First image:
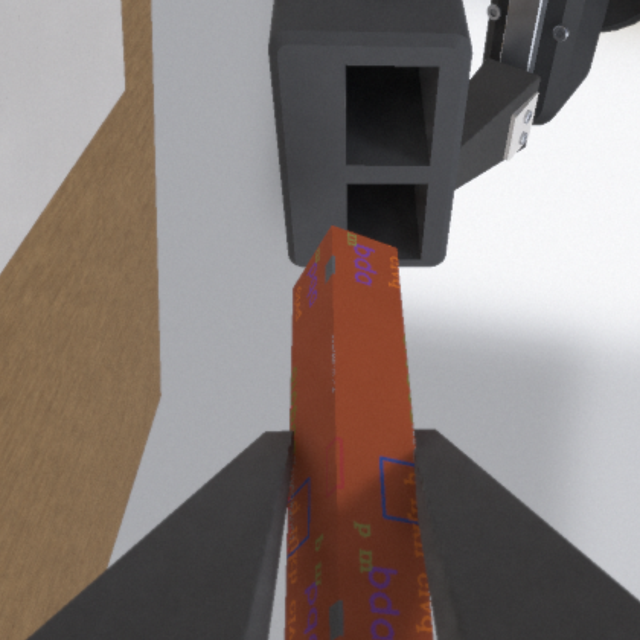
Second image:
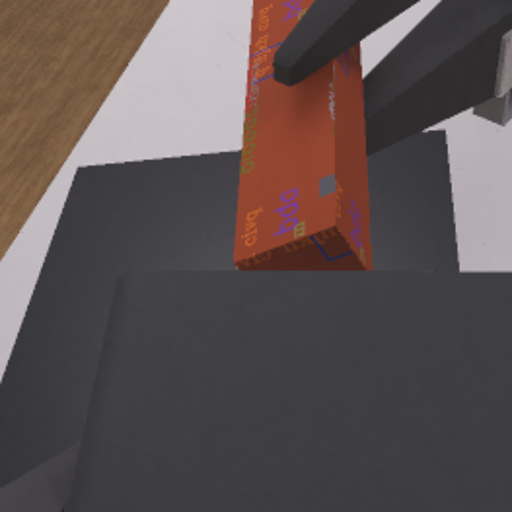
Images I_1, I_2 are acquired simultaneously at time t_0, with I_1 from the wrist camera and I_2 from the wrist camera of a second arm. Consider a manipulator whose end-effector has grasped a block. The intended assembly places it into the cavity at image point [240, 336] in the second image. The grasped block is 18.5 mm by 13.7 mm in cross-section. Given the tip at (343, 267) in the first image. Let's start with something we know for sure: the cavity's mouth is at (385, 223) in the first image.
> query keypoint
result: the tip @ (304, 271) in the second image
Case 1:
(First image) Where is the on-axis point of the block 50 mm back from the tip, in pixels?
(351, 499)
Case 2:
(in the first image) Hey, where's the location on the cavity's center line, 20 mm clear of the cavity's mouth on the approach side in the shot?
(389, 288)
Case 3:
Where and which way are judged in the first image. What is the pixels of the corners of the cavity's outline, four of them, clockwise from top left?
(346, 183), (428, 183), (421, 259), (347, 259)
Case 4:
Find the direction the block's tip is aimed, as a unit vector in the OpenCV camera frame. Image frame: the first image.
[-0.07, -0.80, 0.60]
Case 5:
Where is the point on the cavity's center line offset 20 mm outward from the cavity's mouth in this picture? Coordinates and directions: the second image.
(249, 238)
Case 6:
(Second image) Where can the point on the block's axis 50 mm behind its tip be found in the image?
(305, 87)
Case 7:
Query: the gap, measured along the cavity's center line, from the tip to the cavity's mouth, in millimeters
22 mm
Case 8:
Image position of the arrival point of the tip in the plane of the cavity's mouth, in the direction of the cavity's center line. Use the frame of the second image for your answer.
(300, 378)
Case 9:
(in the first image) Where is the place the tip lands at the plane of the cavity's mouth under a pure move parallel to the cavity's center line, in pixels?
(343, 195)
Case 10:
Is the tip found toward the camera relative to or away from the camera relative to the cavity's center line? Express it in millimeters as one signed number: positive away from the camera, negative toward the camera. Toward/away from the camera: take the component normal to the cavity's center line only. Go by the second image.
+9
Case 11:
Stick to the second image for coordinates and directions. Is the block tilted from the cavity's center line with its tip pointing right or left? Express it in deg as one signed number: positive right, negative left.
+1.2
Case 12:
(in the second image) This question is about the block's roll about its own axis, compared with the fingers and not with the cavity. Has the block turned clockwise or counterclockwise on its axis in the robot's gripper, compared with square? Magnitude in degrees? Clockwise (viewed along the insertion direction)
clockwise, 26.3°
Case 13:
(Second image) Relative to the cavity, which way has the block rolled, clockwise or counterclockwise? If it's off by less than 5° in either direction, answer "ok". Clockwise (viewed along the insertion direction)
clockwise
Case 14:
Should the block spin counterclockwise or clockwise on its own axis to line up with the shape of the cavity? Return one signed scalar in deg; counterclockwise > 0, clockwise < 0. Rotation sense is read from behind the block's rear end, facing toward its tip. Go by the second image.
+26.3
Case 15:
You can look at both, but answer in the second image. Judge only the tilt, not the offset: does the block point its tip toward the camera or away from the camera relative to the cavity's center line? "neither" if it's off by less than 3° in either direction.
neither
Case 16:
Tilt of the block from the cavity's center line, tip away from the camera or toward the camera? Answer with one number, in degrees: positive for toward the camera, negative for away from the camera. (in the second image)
-1.1
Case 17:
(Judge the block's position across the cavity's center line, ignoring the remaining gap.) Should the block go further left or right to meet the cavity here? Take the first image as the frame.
right
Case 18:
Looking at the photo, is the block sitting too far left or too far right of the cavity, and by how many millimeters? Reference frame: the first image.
Too far left, 9 mm
